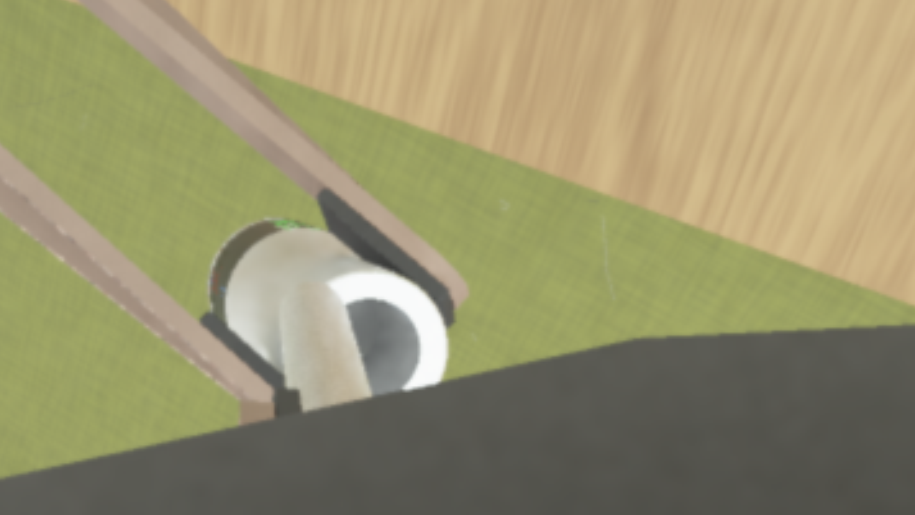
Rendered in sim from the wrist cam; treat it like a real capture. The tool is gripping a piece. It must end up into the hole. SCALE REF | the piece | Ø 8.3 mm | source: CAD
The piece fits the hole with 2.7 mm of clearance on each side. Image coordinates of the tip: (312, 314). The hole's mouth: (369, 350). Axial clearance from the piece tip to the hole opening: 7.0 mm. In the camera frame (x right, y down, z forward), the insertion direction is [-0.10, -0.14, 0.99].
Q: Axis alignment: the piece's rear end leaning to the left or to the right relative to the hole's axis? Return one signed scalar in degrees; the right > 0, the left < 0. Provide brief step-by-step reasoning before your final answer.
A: Tip at (312, 314)
30 mm back along its center line: (323, 369)
If it were straight, that would be at (354, 343)
The difference has a component of 30.6 px to the left
At about 9.2 px/mm, that's 30.6 / 9.2 = 3.3 mm
Its rear end leans asin(3.3 / 30) = 6° that way, so its tip points to the right
Final answer: -6
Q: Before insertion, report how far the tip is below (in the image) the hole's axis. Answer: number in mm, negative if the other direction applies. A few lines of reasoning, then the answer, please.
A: Tip at (312, 314), hole at (369, 350)
Gap along the axis ≈ 7.0 mm
Pushed straight in, it lands at (303, 308)
Its miss has a component of 42.5 px toward the top of the picture
Scale that way ≈ 7.75 px/mm
Offset = 42.5 / 7.75 = 5.5 mm
Final answer: -5.5
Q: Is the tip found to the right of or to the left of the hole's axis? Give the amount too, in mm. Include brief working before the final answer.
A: Tip at (312, 314), hole at (369, 350)
Gap along the axis ≈ 7.0 mm
Pushed straight in, it lands at (303, 308)
Its miss has a component of 65.5 px to the left
Scale that way ≈ 7.71 px/mm
Offset = 65.5 / 7.71 = 8.5 mm
Final answer: 8.5 mm left
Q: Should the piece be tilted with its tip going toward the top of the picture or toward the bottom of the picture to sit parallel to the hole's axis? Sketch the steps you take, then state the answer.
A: Tip at (312, 314)
30 mm back along its center line: (323, 369)
If it were straight, that would be at (354, 343)
The difference has a component of 25.3 px toward the bottom of the picture
At about 9.23 px/mm, that's 25.3 / 9.23 = 2.7 mm
Its rear end leans asin(2.7 / 30) = 5° that way, so its tip points toward the top of the picture
Final answer: Down
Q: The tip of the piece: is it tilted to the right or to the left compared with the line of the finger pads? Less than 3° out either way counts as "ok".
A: ok
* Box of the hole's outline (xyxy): [316, 297, 421, 403]
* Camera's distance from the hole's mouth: 23.1 cm
